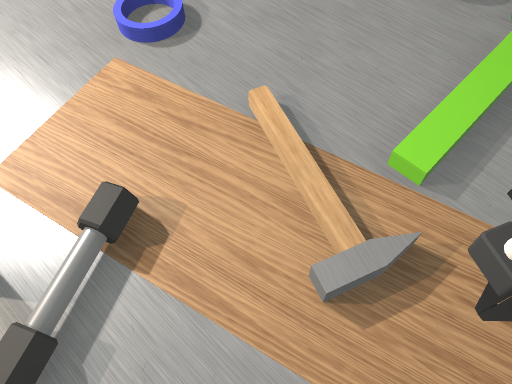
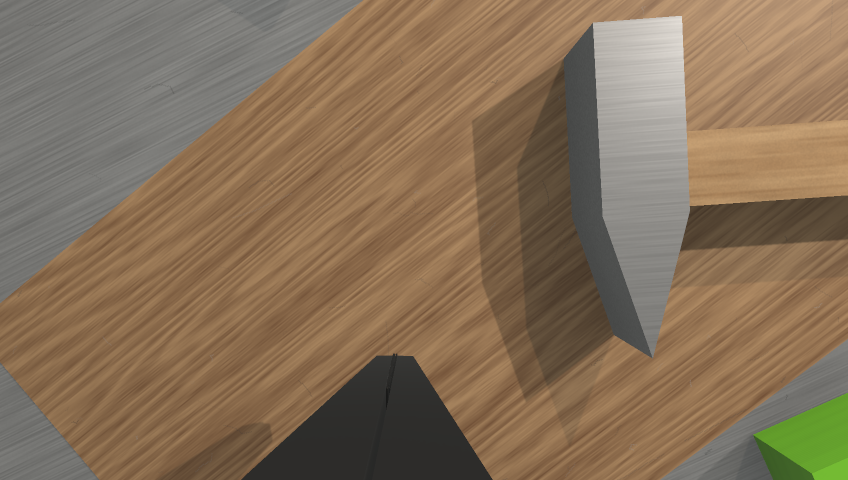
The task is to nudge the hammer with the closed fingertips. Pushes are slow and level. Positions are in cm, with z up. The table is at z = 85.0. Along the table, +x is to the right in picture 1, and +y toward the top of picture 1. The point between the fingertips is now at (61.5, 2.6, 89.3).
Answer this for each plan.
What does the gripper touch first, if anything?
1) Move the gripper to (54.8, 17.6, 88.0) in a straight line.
Nothing
